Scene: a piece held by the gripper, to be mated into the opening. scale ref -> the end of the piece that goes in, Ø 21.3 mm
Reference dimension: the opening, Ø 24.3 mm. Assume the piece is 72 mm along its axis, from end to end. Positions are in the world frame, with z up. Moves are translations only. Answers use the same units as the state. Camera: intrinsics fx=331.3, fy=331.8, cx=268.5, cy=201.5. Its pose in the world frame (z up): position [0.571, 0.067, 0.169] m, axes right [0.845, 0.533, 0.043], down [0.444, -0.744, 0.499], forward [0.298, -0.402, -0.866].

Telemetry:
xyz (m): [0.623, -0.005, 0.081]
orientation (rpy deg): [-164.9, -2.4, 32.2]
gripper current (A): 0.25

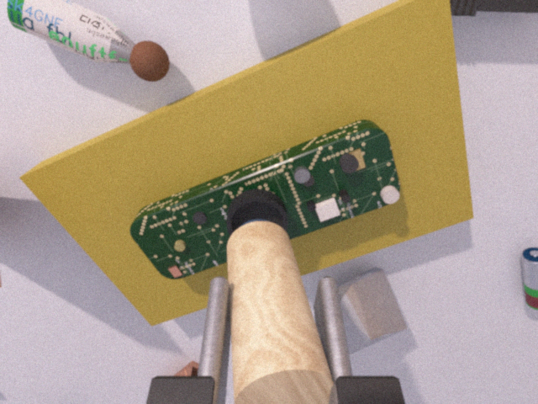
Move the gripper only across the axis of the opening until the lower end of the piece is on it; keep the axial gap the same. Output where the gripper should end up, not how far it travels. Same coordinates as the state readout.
[0.621, -0.002, 0.081]
